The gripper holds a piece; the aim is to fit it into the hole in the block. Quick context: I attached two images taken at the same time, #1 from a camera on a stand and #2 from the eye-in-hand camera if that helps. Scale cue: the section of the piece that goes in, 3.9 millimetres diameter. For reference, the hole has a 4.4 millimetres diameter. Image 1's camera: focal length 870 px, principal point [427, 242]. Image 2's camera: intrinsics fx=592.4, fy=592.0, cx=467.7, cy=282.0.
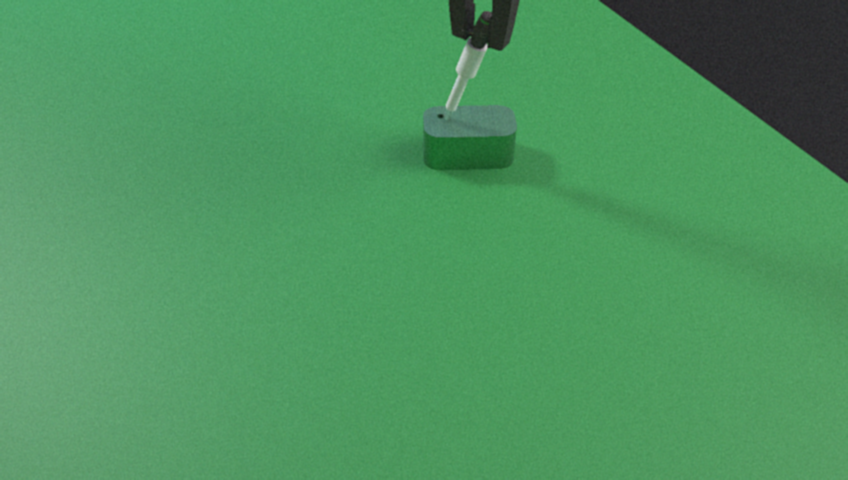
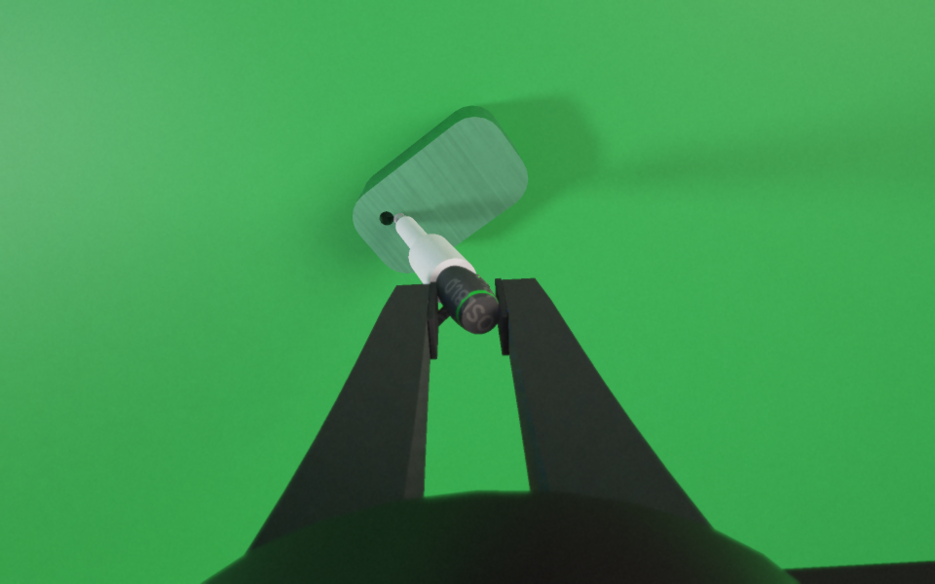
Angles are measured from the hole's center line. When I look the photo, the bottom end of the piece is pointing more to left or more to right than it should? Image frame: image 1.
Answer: left

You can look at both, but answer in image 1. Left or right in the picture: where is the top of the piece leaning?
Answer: Right

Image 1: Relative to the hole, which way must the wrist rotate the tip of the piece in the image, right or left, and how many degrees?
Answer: Right, 16 degrees

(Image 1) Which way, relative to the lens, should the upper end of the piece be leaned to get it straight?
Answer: Away from the lens

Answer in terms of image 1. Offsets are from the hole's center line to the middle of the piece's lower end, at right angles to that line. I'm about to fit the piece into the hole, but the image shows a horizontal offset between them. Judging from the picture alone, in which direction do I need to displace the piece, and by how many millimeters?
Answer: Left, 3 mm.

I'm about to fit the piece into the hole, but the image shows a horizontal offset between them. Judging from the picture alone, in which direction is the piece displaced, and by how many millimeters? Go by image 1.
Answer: Right, 3 mm.

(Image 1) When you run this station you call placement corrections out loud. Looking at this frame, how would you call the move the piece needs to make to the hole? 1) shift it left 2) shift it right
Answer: 1

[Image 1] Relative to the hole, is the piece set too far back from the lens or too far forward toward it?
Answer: Too far forward toward the lens, 2 mm.
